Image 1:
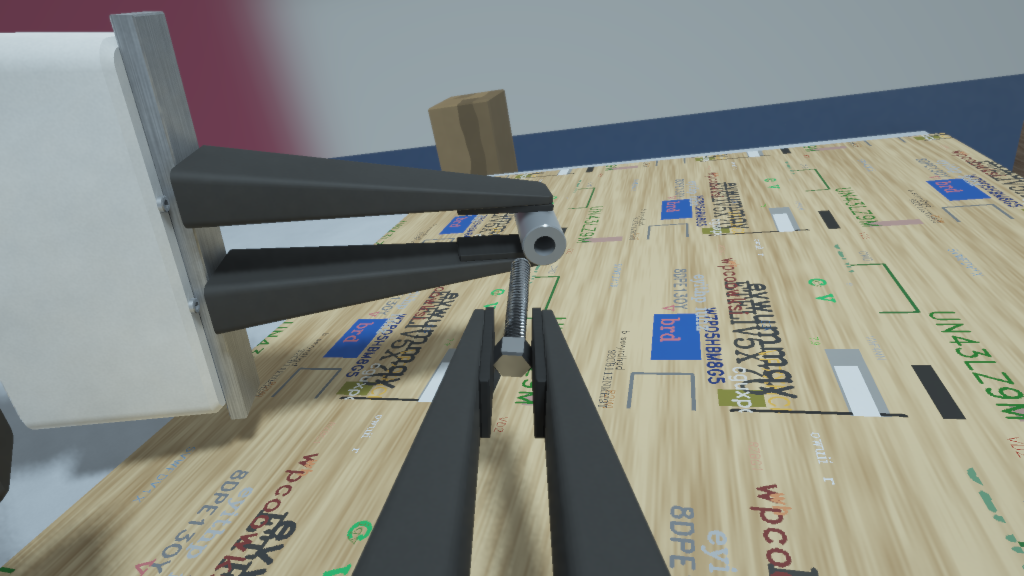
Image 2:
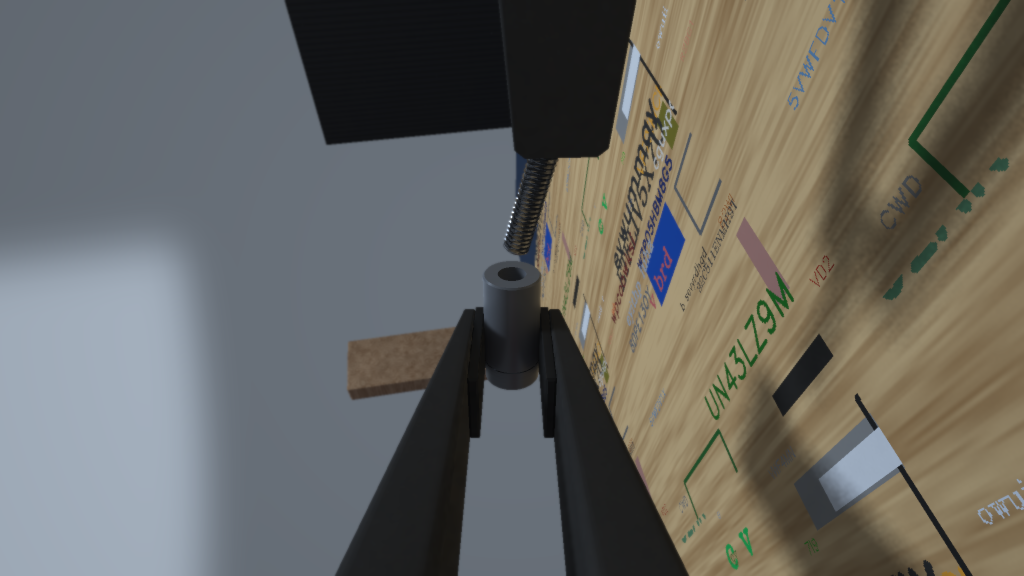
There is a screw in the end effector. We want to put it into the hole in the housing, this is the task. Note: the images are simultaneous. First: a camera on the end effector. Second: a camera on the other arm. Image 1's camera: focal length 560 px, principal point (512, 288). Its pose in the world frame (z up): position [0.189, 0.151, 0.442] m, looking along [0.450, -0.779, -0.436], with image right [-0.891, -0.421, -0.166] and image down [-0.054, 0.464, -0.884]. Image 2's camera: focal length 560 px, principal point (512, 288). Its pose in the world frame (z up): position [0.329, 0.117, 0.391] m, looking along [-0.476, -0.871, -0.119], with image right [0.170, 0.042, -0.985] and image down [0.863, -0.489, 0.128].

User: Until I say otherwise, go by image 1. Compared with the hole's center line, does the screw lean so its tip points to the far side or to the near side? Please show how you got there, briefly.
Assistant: Tip at (520, 264)
30 mm back along its center line: (514, 338)
If it were straight, that would be at (533, 316)
The difference has a component of 18.2 px to the far side
At about 3.27 px/mm, that's 18.2 / 3.27 = 5.6 mm
Its tail end leans asin(5.6 / 30) = 11° that way, so its tip points to the near side
Answer: Near side

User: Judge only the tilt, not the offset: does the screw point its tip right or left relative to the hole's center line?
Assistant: Right

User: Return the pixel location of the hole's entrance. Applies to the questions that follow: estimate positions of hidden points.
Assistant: (544, 245)

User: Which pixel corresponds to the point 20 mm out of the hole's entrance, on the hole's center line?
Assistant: (554, 274)

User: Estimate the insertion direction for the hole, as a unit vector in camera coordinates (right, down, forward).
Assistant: [-0.09, -0.47, 0.88]

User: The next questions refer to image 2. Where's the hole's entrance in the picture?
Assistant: (512, 273)

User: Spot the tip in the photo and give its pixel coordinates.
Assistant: (515, 247)

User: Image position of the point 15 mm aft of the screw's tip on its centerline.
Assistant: (533, 188)

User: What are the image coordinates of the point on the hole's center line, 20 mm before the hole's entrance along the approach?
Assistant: (512, 196)

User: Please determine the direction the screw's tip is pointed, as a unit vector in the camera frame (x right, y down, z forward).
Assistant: [-0.24, 0.75, 0.62]

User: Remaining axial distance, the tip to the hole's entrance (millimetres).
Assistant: 11.5 mm

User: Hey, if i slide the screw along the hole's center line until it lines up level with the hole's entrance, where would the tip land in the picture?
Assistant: (515, 292)

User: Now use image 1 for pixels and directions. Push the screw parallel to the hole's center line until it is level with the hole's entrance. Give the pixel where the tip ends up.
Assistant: (517, 249)
